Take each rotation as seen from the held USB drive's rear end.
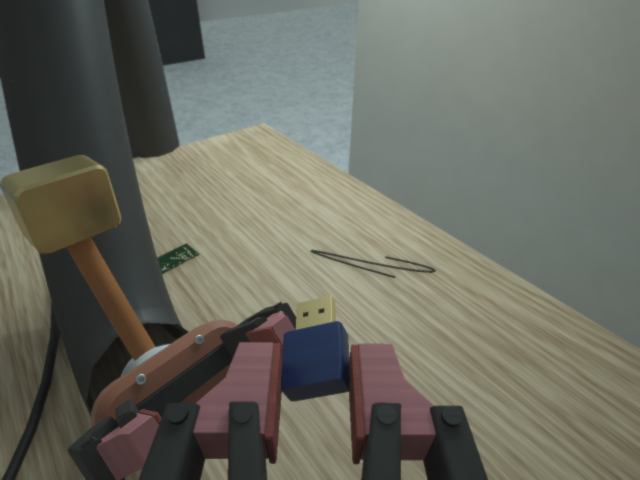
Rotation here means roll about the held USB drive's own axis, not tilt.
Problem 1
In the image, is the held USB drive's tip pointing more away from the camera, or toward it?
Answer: away

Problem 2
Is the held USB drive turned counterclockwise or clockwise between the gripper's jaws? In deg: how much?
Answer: 21 degrees counterclockwise
